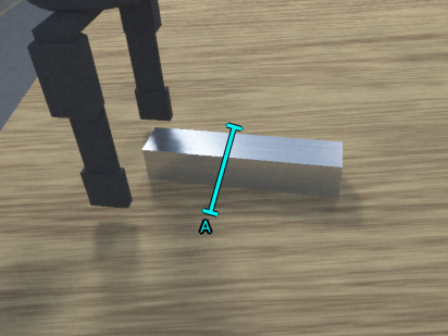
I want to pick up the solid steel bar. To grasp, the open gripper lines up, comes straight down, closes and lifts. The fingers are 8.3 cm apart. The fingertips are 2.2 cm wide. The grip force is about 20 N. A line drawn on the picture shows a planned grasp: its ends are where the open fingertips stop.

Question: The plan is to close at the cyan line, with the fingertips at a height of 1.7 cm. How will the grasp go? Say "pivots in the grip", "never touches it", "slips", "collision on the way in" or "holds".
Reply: holds
